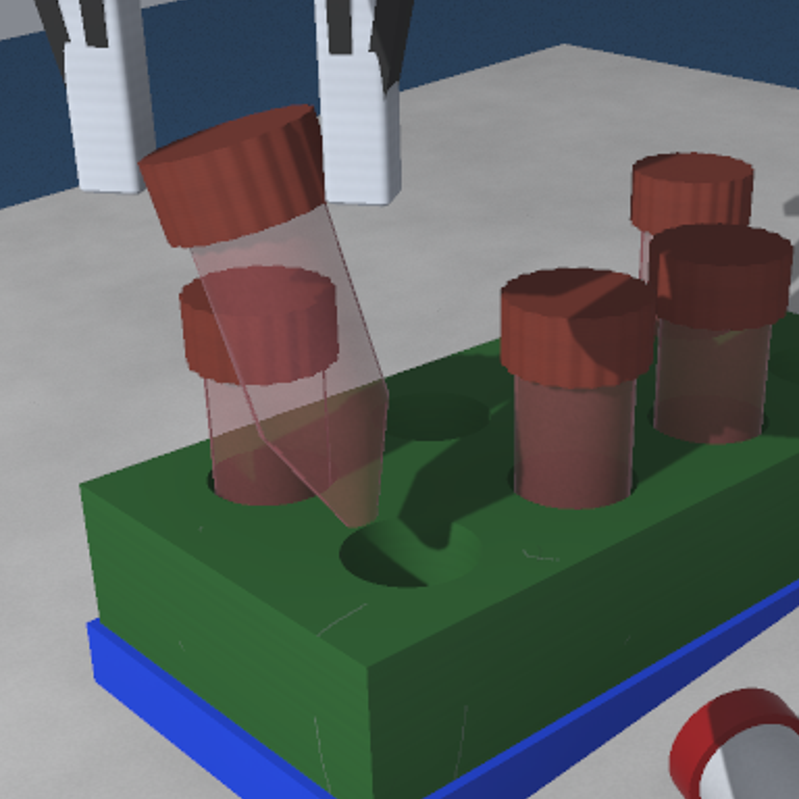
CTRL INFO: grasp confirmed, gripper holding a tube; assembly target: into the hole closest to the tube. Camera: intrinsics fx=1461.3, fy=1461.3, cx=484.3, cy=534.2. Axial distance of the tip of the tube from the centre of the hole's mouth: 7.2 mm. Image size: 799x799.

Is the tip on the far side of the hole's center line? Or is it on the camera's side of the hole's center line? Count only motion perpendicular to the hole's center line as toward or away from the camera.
Camera's side
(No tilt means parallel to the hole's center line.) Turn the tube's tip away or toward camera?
away
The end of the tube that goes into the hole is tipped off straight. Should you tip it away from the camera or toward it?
away
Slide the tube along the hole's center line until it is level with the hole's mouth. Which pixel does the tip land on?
(363,558)
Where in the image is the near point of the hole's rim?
(413,587)
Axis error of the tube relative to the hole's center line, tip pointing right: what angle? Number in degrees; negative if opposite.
15
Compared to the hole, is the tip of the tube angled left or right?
Right.
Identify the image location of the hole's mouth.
(411,550)
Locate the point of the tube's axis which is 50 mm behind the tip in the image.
(256,219)
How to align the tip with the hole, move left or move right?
Right
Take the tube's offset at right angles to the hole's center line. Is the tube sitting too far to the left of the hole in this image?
Yes
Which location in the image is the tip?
(361,519)
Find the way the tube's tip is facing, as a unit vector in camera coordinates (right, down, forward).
[0.27, 0.87, 0.42]
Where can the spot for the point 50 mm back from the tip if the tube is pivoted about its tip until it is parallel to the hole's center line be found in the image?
(346,211)
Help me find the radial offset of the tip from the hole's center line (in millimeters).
8.0 mm
